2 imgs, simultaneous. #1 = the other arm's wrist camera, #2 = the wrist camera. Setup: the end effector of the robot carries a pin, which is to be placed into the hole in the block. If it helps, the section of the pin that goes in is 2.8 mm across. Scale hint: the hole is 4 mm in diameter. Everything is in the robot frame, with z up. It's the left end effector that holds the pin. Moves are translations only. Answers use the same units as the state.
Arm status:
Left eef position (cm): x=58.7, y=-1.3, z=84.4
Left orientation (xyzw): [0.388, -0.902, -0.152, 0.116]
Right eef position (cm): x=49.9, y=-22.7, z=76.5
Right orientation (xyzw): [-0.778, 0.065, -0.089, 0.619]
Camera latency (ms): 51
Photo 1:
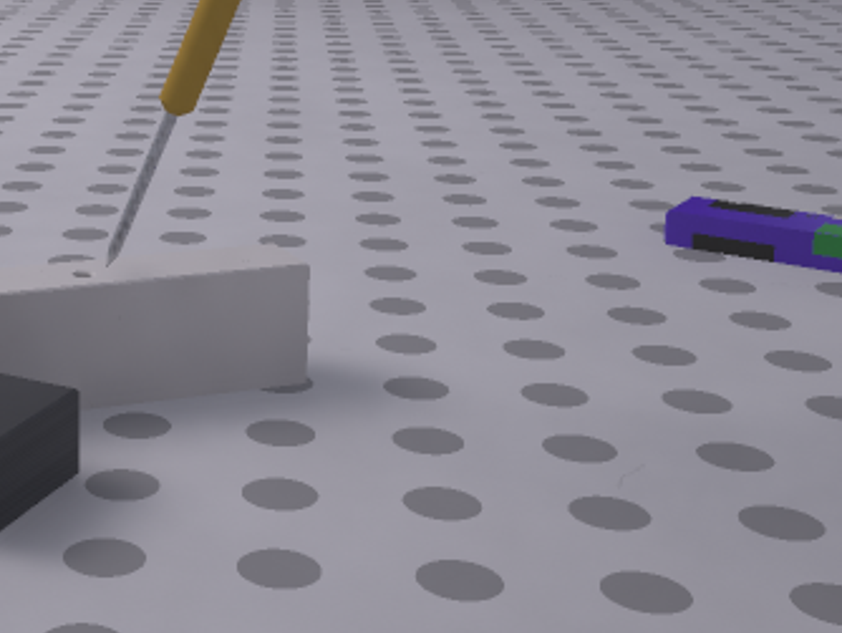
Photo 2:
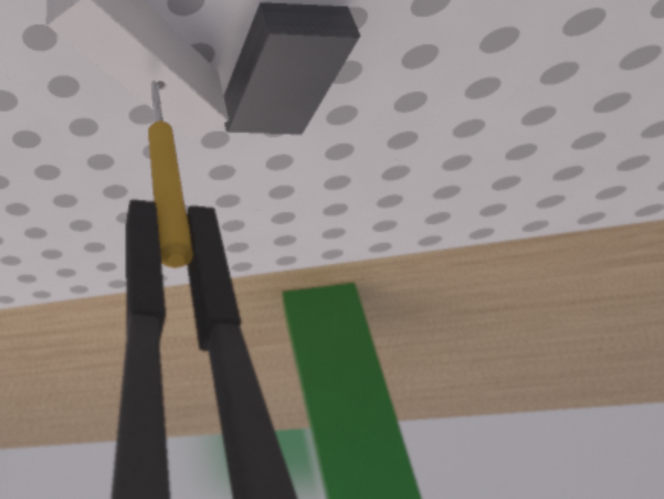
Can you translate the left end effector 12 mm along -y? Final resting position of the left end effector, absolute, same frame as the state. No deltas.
x=58.7, y=-2.5, z=84.4
